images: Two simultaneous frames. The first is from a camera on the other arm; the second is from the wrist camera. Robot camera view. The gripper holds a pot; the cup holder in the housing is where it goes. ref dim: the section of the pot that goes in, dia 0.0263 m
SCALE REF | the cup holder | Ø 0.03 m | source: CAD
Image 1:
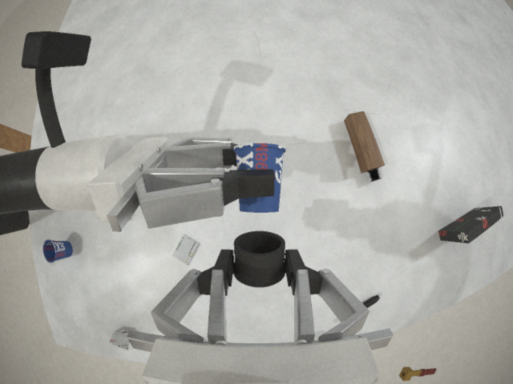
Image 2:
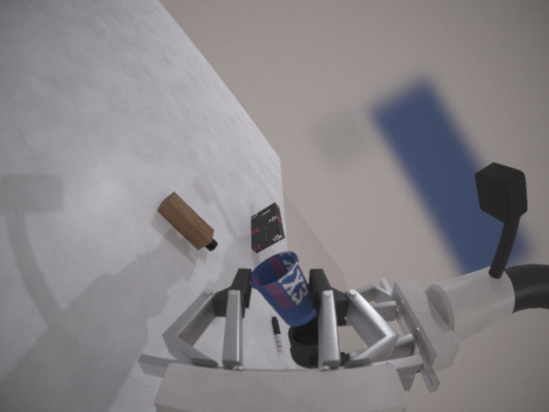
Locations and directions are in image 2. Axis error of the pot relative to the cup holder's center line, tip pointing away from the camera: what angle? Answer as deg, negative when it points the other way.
-1.8
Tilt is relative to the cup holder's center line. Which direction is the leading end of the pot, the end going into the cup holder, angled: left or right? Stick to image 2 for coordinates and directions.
right
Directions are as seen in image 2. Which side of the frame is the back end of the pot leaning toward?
Left
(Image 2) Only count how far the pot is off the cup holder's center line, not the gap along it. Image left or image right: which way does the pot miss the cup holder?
Image left
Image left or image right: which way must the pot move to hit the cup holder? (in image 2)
Image right
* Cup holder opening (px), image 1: (259, 242)
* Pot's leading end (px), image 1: (259, 211)
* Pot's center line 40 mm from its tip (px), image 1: (259, 151)
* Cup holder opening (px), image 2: (310, 330)
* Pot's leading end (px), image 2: (301, 312)
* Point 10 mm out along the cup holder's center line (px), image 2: (309, 321)
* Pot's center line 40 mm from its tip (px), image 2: (274, 271)
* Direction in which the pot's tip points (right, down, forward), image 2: [0.48, 0.84, 0.25]
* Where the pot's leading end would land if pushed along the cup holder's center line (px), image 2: (304, 331)
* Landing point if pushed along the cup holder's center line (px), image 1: (259, 239)
